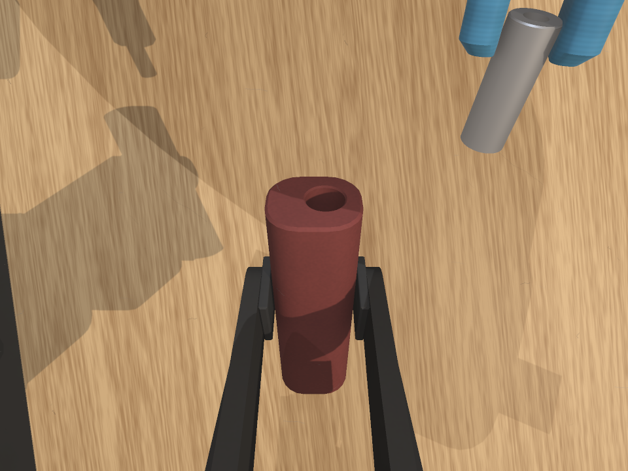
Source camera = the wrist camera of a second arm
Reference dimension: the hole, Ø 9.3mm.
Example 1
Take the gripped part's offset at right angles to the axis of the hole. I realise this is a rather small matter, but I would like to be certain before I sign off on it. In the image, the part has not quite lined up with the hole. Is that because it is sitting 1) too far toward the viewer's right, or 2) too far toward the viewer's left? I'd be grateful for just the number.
1
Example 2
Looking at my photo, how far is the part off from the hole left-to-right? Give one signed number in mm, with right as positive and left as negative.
+28 mm
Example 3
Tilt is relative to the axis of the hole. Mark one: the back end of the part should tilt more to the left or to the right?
left
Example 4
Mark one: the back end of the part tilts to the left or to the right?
right
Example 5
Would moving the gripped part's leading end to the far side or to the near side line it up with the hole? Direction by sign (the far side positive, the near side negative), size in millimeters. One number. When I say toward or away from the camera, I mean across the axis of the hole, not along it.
7
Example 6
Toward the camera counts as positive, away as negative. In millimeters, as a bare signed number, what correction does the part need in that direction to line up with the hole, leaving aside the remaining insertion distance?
-7
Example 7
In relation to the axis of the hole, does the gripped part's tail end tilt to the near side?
Yes
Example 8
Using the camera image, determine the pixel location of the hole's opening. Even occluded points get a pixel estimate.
[325, 198]
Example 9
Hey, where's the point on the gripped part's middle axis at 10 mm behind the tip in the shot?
[506, 84]
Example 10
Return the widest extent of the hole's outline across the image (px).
40 px
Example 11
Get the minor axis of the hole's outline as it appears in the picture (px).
24 px
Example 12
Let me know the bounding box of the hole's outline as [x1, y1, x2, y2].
[305, 186, 345, 210]
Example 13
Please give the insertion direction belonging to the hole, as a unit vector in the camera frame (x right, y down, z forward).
[0.00, 0.75, 0.67]
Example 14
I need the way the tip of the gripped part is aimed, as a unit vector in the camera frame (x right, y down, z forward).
[-0.06, 0.67, 0.74]
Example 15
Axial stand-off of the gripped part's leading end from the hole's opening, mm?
22 mm
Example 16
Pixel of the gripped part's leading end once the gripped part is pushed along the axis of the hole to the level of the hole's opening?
[451, 236]
